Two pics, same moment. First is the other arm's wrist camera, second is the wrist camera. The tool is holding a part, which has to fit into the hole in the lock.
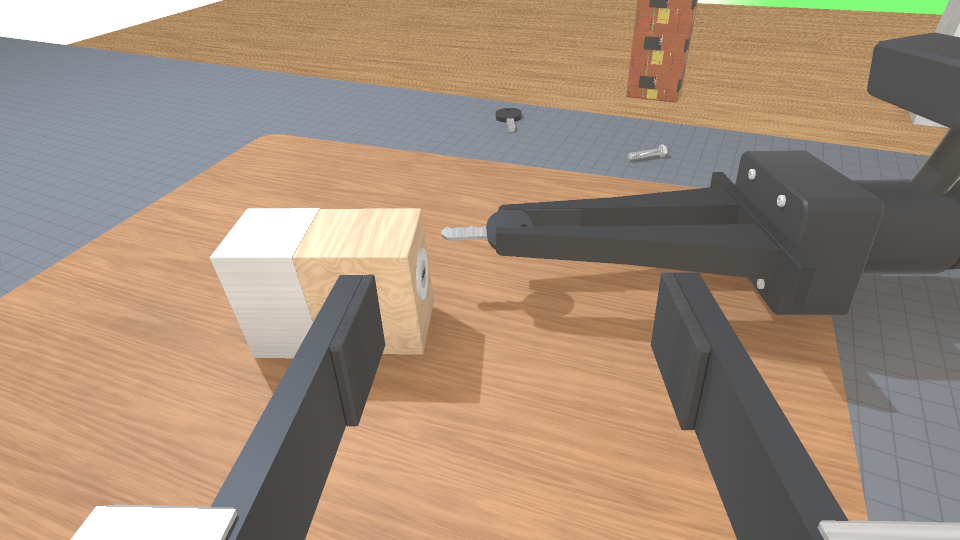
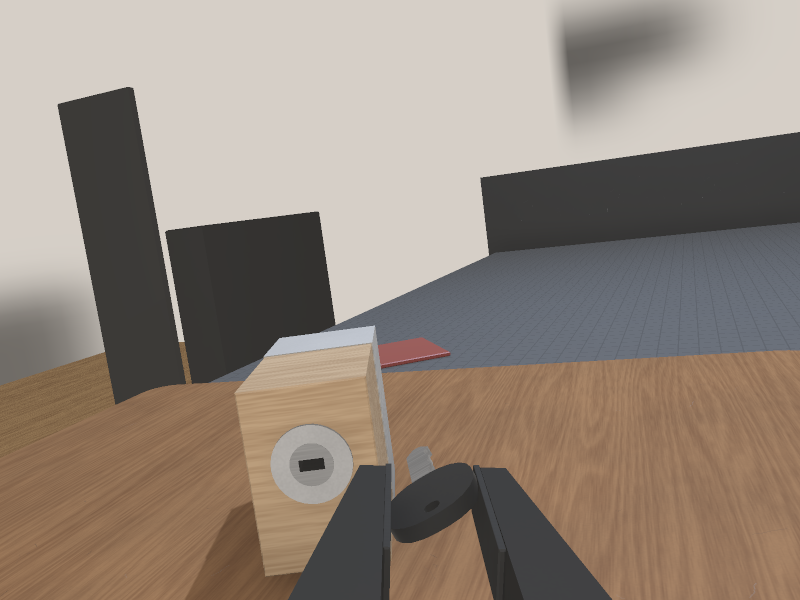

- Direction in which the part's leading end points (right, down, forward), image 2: [-0.07, -0.12, 0.99]
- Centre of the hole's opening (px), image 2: (311, 464)

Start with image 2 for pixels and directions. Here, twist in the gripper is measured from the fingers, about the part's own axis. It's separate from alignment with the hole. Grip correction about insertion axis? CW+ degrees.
+31.1°

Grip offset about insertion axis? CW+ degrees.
-31.1°
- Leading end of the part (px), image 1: (441, 233)
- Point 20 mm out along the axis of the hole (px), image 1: (467, 274)
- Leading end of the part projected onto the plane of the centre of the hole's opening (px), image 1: (432, 233)

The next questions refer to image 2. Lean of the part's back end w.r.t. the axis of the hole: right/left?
Right

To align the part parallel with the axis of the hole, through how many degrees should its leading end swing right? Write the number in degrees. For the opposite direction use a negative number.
3.5

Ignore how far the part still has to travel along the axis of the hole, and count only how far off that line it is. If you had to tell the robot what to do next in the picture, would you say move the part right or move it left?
I'd say move it left.

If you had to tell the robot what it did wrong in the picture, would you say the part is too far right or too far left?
I'd say it's too far right.

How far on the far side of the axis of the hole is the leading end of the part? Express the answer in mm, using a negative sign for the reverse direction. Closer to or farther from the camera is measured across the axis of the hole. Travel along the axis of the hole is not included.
-8.7

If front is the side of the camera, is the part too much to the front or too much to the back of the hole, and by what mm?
Too much to the front, 8.7 mm.

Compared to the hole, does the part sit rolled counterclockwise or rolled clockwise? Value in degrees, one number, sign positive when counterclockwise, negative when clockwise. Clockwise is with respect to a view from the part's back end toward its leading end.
22.2
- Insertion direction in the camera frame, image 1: [-1.00, 0.00, 0.08]
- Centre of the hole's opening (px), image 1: (423, 274)
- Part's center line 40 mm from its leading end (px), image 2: (435, 512)
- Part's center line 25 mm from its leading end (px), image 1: (492, 231)
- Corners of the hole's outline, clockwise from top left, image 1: (424, 266), (425, 271), (422, 282), (421, 276)

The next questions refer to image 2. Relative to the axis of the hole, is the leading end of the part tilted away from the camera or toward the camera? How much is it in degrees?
Away, 1.5°
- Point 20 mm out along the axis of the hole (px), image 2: (302, 493)
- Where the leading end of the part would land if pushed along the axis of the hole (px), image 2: (417, 447)
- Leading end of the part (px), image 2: (418, 452)
